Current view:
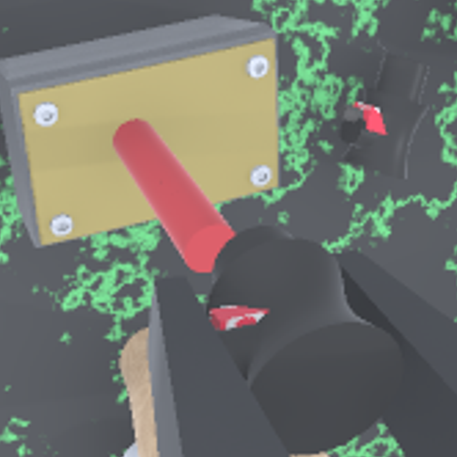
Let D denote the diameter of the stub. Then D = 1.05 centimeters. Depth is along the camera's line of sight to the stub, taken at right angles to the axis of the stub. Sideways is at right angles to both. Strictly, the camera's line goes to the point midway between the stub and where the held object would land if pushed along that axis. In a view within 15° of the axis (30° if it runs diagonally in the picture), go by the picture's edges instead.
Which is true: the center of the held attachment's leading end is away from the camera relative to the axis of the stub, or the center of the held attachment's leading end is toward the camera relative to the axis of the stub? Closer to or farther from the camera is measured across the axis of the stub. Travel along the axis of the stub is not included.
toward
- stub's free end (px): [211, 249]
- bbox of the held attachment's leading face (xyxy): [212, 225, 298, 304]
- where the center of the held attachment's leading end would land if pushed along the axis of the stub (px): [213, 209]
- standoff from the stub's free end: 19.2 mm
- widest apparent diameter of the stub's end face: 57 px
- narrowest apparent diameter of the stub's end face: 42 px

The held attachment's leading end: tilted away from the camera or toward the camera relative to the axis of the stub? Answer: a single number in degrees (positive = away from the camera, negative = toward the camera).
+8

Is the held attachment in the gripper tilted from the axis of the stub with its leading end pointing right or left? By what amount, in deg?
4° right
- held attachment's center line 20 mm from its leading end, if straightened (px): [310, 337]

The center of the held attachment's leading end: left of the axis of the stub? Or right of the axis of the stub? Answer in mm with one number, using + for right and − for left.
+4.6

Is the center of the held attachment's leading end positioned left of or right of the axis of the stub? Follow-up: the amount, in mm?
4.6 mm right
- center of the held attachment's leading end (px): [256, 265]
